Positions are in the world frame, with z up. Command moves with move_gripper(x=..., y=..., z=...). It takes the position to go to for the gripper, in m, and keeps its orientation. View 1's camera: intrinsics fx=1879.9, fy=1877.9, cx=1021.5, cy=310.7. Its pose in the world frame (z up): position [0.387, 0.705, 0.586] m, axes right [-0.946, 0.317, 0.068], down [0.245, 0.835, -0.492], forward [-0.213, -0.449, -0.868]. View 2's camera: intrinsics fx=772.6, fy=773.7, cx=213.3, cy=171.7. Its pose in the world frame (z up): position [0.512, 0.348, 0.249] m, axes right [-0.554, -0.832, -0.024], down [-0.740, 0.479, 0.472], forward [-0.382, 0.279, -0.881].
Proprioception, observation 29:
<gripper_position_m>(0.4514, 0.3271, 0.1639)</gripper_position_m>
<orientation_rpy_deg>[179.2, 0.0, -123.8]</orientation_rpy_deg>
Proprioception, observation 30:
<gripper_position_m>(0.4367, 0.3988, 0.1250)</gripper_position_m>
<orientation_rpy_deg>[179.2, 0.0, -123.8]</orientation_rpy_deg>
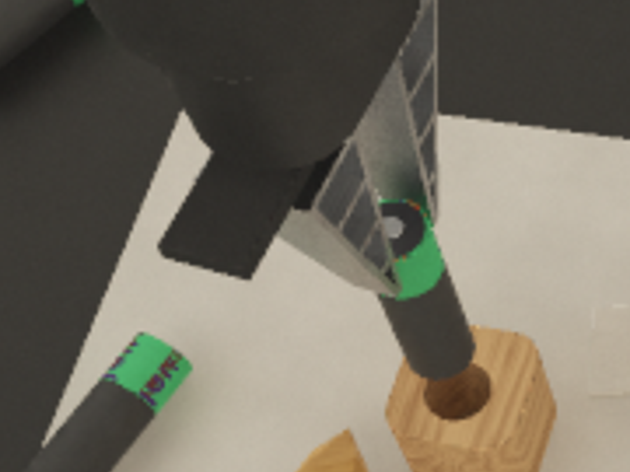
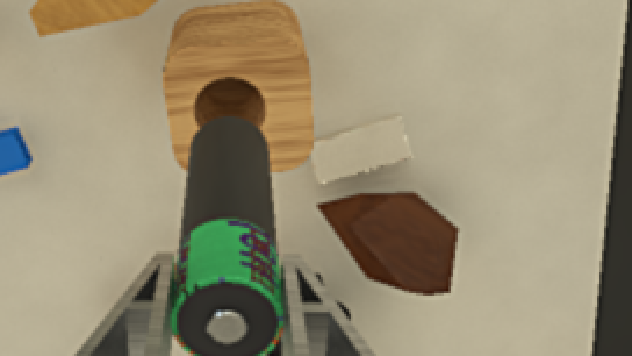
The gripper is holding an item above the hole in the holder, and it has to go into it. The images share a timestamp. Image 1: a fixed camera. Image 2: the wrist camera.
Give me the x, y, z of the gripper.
(0.4367, 0.3988, 0.1250)

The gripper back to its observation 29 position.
move_gripper(x=0.4514, y=0.3271, z=0.1639)

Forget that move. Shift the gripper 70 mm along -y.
move_gripper(x=0.4367, y=0.3288, z=0.1250)
